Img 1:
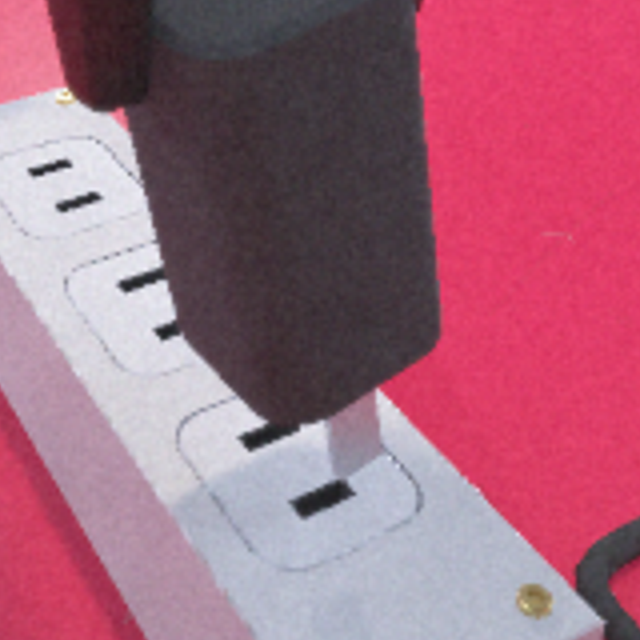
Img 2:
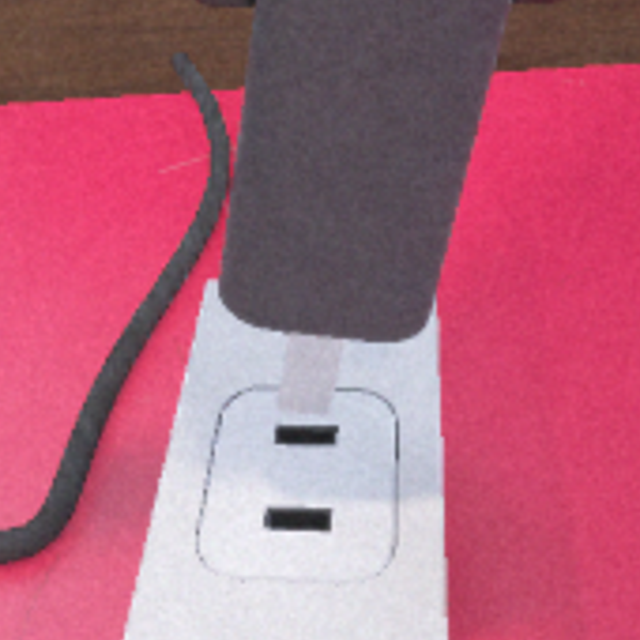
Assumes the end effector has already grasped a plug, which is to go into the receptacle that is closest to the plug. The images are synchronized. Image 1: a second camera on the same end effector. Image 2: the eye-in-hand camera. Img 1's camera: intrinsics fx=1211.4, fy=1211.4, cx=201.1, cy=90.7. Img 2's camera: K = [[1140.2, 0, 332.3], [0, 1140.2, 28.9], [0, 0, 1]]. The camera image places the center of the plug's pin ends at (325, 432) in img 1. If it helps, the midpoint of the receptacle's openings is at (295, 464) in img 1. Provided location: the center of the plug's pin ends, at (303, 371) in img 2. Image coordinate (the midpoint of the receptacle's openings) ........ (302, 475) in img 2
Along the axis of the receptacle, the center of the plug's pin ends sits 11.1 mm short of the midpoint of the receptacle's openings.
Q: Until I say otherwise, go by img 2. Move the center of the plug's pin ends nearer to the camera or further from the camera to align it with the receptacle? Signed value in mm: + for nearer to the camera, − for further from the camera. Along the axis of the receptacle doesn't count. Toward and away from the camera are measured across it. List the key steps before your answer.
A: Img 2: lower end at (303, 371), receptacle at (302, 475)
Img 1: lower end at (325, 432), receptacle at (295, 464)
Let g be the gap along the axis, d the offset away from img 2's camera, and s the offset to the right in img 2
s ≈ 0.8 mm
In img 2 it looks 12.1 mm out along the axis: 0.65 g + 0.76 d = 12.1
In img 1 it looks 3.8 mm out along the axis: 0.69 g - 0.55 d - 0.47 s = 3.8
Solving: g = 11.1 mm, d = 6.4 mm
Answer: 6.4
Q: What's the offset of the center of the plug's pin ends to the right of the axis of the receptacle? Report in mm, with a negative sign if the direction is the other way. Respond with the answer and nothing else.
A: 0.8
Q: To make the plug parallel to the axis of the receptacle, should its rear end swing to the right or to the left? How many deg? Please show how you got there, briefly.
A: Lower end at (303, 371)
50 mm back along its center line: (369, 27)
If it were straight, that would be at (288, 18)
The difference has a component of 80.5 px to the right
At about 9.59 px/mm, that's 80.5 / 9.59 = 8.4 mm
Its rear end leans asin(8.4 / 50) = 10° that way, so its lower end points to the left
Answer: Left, 10°
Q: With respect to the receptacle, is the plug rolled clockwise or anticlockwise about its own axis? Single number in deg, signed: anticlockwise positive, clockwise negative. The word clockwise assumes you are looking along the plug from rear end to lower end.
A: 3
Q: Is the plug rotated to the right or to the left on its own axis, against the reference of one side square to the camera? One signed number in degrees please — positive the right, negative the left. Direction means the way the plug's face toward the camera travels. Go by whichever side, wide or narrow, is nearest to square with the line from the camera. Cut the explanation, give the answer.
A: 6
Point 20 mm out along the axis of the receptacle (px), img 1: (298, 344)
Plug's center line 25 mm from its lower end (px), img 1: (299, 278)
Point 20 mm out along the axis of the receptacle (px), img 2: (296, 356)
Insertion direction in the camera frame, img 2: [0.02, 0.88, 0.47]
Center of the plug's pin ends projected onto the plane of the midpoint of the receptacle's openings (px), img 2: (306, 434)
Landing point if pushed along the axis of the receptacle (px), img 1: (322, 499)
